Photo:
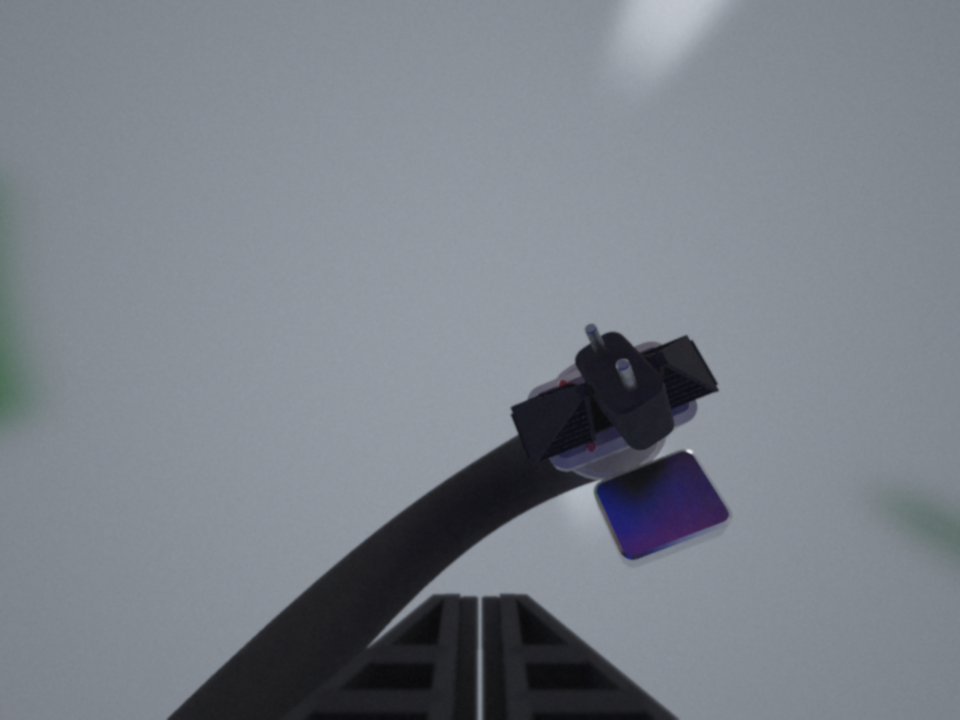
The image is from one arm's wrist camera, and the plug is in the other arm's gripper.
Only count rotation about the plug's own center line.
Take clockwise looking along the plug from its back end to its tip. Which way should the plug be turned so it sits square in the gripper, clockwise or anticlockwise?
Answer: anticlockwise

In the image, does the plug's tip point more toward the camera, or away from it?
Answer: toward

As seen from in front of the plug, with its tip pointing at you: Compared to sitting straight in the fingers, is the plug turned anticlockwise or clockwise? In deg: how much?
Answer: anticlockwise, 9 degrees

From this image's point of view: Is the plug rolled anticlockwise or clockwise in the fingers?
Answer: anticlockwise

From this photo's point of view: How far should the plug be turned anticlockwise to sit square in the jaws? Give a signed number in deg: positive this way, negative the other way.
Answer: -9
